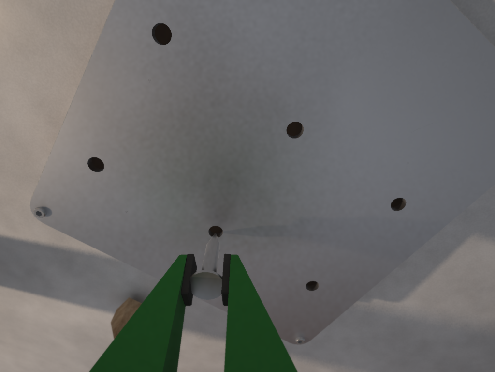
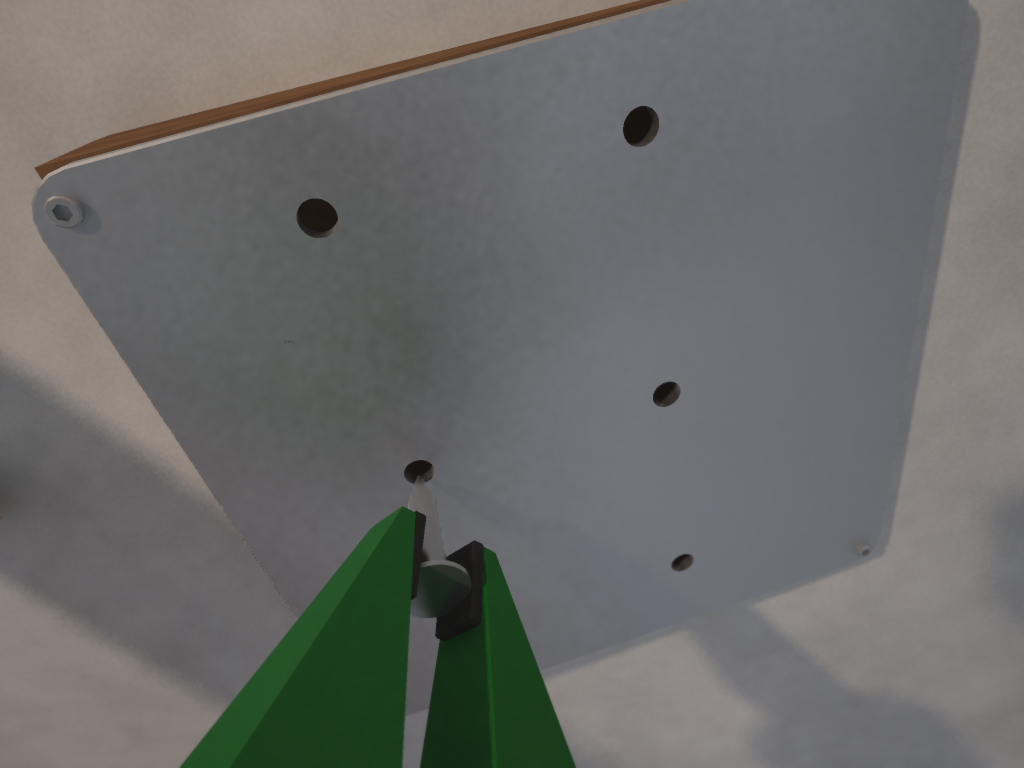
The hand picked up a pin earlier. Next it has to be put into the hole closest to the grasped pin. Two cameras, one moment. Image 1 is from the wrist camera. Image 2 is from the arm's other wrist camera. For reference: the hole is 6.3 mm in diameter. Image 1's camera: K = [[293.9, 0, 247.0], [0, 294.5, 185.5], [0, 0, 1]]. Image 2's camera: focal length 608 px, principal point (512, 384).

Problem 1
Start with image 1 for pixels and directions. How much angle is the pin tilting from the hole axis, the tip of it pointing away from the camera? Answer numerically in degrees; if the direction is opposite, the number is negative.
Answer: 0.0
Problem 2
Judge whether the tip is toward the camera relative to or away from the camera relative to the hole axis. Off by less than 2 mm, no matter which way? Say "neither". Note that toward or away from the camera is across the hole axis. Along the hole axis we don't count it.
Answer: neither
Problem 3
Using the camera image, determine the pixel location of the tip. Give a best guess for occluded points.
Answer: (215, 234)
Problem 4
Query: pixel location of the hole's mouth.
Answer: (215, 231)
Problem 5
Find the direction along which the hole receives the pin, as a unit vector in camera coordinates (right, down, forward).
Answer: [0.00, -0.44, 0.90]
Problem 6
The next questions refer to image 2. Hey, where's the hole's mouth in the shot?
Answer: (419, 472)
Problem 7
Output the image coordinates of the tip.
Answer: (419, 476)
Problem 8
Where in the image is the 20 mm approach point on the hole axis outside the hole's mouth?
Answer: (428, 542)
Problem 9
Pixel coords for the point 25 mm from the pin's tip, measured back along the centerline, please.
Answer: (431, 569)
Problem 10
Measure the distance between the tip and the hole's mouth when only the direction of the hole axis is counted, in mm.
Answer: 1 mm
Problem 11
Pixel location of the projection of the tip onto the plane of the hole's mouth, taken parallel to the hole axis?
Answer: (418, 473)
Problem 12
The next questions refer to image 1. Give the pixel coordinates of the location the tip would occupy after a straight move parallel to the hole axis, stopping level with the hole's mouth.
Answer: (215, 232)
